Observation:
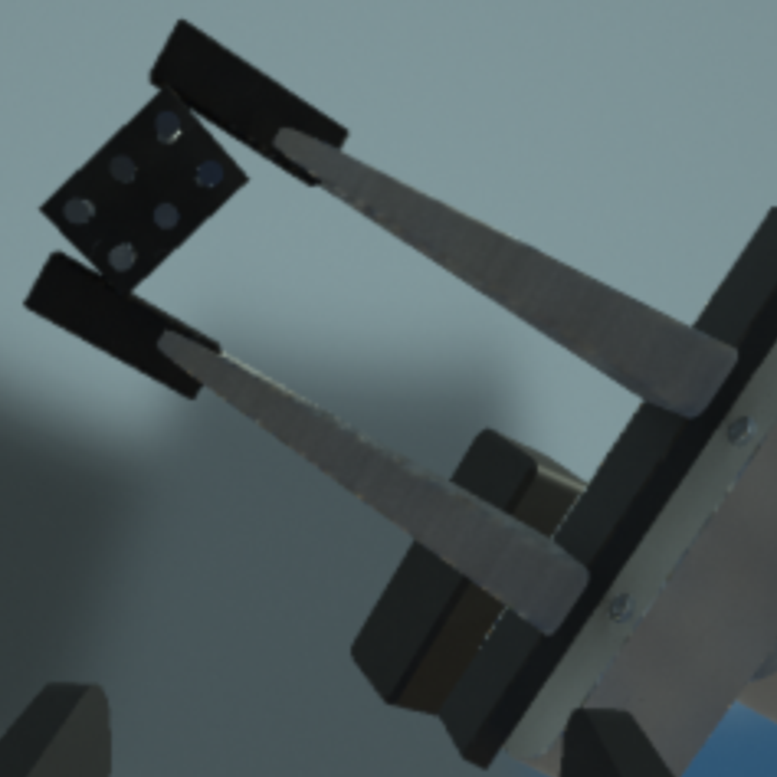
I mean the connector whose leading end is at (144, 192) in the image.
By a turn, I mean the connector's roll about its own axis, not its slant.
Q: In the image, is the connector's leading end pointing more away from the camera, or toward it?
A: toward
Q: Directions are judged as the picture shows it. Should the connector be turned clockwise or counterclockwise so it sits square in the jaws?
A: counterclockwise
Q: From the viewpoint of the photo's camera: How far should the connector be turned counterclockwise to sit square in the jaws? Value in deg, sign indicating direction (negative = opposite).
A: +17
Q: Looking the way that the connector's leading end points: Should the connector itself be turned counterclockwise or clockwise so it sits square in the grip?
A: clockwise
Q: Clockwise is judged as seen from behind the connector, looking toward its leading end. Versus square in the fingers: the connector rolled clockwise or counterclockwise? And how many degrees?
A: counterclockwise, 17°
